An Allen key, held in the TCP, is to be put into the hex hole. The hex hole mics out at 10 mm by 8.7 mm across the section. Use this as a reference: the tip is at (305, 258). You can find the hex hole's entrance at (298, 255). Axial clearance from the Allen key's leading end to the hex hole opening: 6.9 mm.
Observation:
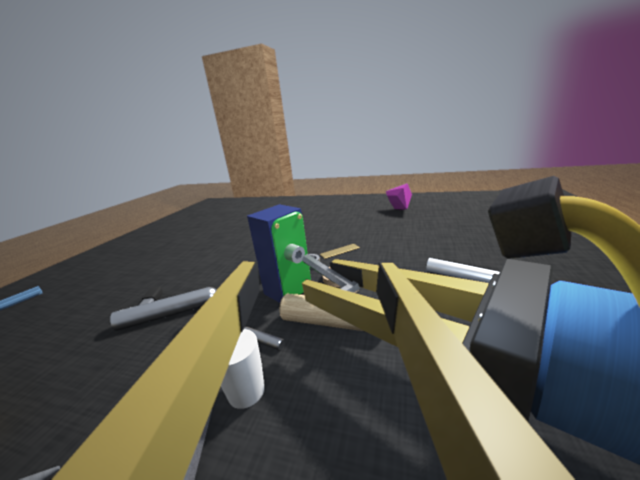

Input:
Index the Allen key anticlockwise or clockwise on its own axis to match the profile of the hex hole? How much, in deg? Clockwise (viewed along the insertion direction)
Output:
Hard to tell from this view: probably between 5 degrees clockwise and 30 degrees anticlockwise. I'd look again from closer, or from another side.
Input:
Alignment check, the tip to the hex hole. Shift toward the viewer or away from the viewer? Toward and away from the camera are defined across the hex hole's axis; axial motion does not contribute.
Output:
toward
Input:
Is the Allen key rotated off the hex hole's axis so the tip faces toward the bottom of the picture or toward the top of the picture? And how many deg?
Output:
10 degrees up
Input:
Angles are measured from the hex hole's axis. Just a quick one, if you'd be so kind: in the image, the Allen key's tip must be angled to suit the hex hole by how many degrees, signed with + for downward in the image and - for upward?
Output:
+10°
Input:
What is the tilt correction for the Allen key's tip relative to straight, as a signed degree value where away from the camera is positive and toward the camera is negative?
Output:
-2°
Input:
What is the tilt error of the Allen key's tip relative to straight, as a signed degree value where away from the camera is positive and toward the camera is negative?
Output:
+2°
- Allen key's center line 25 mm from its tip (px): (321, 268)
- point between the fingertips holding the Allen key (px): (319, 278)
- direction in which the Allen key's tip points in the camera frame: [-0.64, -0.35, 0.69]
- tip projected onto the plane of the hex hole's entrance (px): (300, 256)
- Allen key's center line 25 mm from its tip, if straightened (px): (324, 264)
